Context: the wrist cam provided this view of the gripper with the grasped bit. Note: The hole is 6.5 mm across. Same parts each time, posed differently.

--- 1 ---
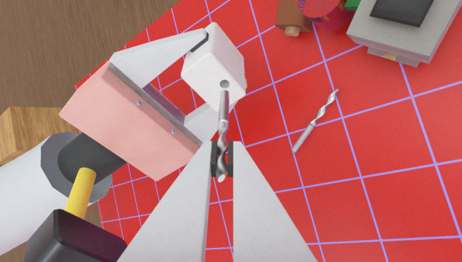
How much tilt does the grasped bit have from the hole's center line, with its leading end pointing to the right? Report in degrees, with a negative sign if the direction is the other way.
0
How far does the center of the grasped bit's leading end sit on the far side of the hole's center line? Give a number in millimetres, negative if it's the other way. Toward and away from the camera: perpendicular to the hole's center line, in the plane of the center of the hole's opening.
+0.3
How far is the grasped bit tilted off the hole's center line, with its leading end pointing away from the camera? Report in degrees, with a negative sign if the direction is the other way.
0

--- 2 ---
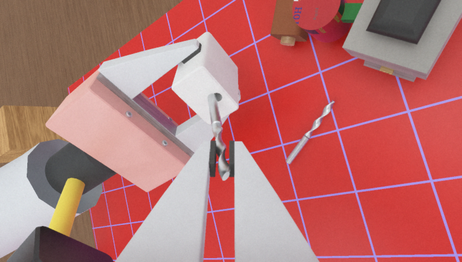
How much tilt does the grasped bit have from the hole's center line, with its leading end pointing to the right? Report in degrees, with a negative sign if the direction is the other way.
-8
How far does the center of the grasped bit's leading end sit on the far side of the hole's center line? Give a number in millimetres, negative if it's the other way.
0.0
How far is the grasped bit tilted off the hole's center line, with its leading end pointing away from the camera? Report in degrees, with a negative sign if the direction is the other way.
+4

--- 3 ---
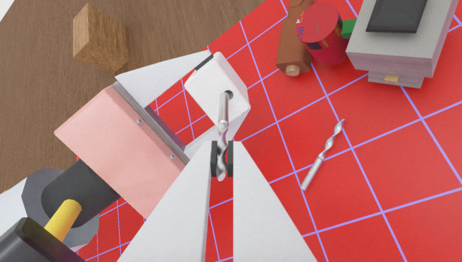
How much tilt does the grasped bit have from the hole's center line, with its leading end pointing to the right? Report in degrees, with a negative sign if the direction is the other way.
-3
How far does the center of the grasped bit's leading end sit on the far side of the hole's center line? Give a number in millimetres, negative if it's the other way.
-0.3
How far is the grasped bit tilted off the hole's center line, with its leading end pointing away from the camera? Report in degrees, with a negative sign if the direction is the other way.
-16

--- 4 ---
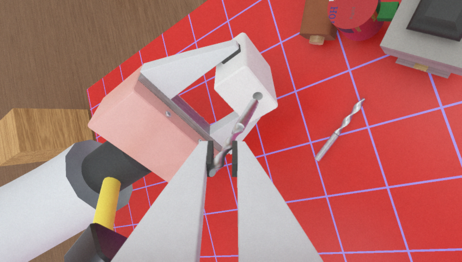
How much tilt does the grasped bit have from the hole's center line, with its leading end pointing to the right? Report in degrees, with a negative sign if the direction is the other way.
+18
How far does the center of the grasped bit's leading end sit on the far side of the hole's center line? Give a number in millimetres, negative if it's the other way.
-0.6
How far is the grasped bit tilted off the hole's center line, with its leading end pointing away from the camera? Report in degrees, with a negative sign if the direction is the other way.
+10

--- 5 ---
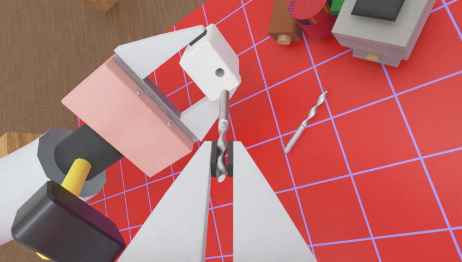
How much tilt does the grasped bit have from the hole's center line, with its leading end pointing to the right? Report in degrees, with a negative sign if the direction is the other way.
-1
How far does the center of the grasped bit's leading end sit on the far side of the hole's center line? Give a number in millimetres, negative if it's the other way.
+1.8
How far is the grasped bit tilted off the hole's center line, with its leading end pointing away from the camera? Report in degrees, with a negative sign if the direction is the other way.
-8

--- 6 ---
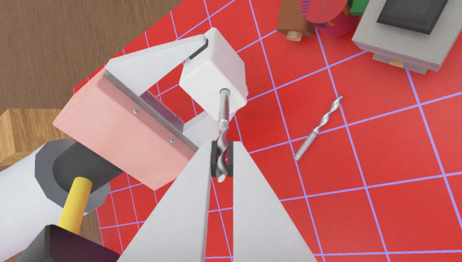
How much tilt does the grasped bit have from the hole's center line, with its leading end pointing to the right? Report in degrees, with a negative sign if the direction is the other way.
0
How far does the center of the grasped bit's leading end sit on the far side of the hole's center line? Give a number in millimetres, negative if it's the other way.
0.0
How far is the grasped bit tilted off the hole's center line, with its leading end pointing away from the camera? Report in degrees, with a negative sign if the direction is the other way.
0

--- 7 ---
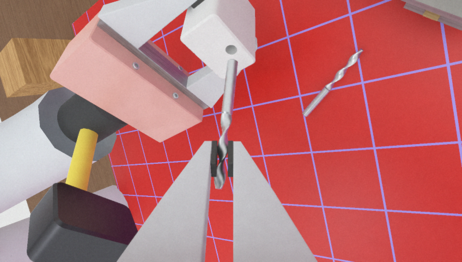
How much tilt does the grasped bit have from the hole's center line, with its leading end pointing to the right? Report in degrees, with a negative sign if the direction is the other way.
+2
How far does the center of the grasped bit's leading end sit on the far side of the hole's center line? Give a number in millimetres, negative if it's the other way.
-0.9
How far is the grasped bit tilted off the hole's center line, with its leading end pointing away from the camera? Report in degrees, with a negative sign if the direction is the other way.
-20

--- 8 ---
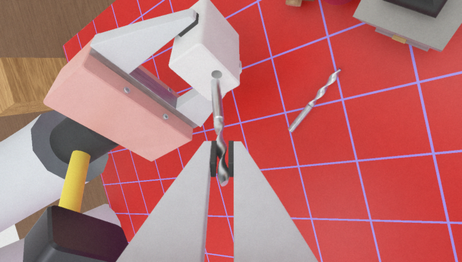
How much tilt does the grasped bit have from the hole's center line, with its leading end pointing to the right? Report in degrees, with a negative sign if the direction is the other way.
-6
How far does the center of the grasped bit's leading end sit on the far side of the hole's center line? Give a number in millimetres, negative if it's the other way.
+2.0
